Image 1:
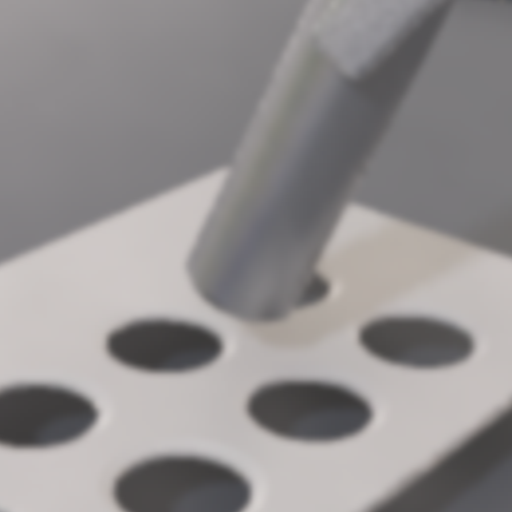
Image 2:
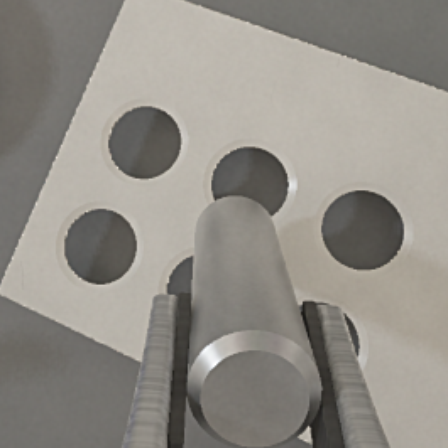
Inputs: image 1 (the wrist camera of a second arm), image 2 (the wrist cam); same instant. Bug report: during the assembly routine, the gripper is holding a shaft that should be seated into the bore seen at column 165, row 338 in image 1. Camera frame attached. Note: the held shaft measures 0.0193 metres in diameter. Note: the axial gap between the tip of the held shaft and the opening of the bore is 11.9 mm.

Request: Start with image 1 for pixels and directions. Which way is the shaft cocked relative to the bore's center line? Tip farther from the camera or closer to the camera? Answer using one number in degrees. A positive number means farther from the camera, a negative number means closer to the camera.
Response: 1
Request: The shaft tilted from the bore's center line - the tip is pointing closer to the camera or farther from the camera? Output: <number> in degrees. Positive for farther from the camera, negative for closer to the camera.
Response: 1
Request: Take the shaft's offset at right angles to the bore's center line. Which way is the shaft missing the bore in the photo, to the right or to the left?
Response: It's missing it to the right.
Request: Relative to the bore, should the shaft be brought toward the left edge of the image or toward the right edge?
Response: It should be brought toward the left edge.
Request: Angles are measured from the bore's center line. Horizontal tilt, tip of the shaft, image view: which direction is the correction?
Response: Right
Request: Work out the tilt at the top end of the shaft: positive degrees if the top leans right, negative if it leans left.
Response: +22°
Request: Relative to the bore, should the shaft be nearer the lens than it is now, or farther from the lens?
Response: Farther
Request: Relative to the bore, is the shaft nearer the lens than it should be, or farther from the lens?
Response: Nearer
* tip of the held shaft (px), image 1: (234, 295)
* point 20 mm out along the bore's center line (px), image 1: (167, 230)
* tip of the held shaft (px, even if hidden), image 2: (234, 231)
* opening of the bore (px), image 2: (249, 184)
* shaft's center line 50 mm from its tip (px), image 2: (246, 327)
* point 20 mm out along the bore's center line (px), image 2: (245, 175)
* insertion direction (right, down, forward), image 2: [0.17, 0.15, 0.97]
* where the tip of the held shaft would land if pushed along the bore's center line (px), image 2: (237, 233)
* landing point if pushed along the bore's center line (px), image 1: (231, 360)
